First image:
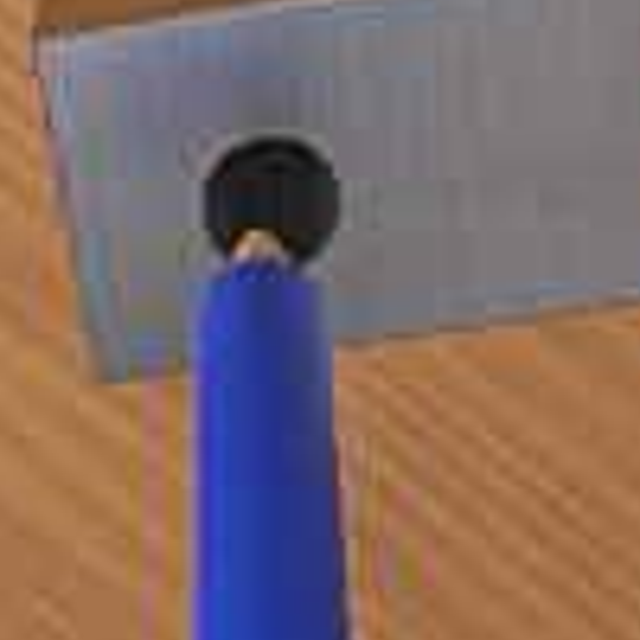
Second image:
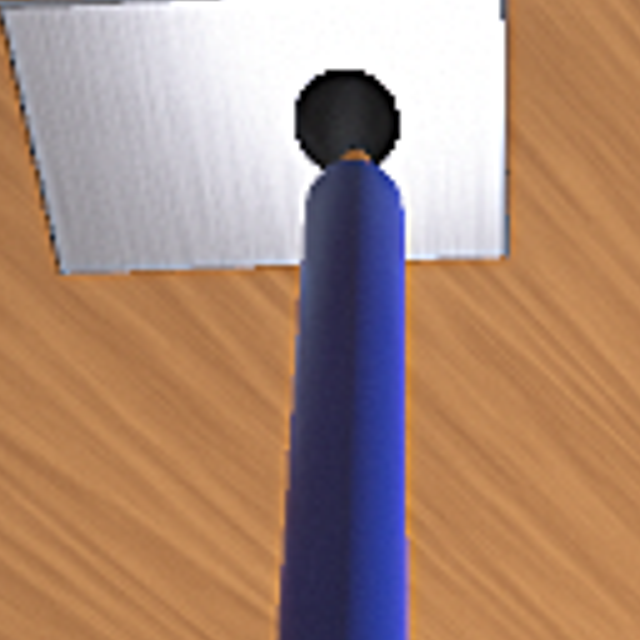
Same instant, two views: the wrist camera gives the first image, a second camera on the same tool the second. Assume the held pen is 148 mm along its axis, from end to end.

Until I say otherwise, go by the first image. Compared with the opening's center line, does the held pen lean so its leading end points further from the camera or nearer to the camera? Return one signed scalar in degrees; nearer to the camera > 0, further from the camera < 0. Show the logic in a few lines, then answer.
If it were straight, the held pen would be seen about 19° from end-on
It's seen about 28° from end-on
Its rear end leans 28 - 19 = 9° further from the camera, so its leading end points nearer to the camera
Final answer: 9

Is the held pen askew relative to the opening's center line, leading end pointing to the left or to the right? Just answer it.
Right
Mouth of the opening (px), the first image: [271, 206]
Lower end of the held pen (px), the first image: [258, 226]
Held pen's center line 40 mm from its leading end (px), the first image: [269, 540]
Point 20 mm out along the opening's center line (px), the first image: [282, 303]
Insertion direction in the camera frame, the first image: [0.01, -0.53, 0.85]
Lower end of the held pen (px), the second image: [356, 150]
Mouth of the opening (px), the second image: [346, 122]
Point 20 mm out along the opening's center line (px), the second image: [337, 248]
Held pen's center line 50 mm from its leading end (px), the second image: [348, 421]
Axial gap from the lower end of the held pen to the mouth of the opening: 4.3 mm
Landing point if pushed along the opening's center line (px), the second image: [357, 124]
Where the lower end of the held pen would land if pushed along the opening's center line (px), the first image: [256, 207]
